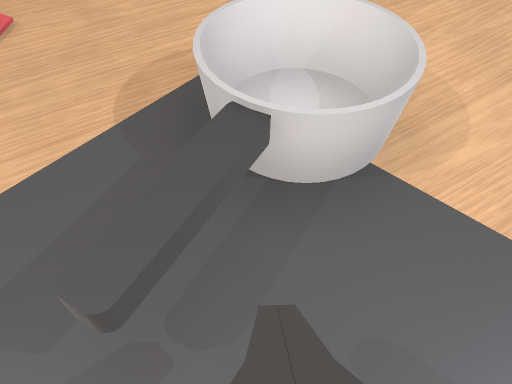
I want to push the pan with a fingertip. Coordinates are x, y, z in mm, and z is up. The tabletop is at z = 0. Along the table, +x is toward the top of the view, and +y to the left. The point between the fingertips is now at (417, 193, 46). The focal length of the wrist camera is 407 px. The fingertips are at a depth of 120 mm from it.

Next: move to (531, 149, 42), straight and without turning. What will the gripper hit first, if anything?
The pan
